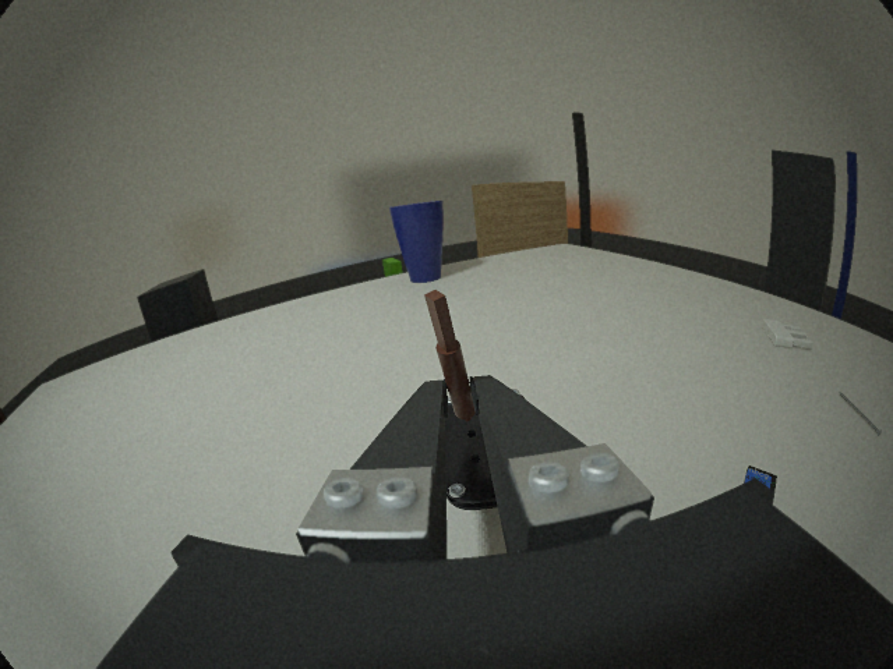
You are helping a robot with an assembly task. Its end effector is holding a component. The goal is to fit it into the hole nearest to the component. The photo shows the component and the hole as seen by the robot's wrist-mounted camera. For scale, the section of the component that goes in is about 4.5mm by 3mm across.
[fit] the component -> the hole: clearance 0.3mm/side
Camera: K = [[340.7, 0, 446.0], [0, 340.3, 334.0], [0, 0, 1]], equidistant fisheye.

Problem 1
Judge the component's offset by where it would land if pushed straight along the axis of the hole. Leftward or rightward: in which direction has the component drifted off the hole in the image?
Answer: Leftward
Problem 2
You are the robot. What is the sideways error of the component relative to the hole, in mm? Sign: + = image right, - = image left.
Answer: -1.6 mm
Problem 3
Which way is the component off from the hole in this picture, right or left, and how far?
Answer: Left, 1.6 mm
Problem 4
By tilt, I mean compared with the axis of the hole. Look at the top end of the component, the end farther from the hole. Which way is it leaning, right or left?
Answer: Left
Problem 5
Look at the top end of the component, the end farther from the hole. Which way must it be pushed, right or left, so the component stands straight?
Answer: Right
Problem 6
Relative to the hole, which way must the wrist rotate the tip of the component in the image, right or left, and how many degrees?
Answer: Left, 6 degrees
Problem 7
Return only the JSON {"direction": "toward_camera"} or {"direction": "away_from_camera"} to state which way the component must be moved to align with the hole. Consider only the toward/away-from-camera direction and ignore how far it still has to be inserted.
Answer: {"direction": "away_from_camera"}
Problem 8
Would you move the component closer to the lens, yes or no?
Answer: No
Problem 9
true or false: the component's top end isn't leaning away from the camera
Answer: true
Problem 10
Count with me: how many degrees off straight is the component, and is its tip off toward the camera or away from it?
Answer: 12 degrees, away from the camera.
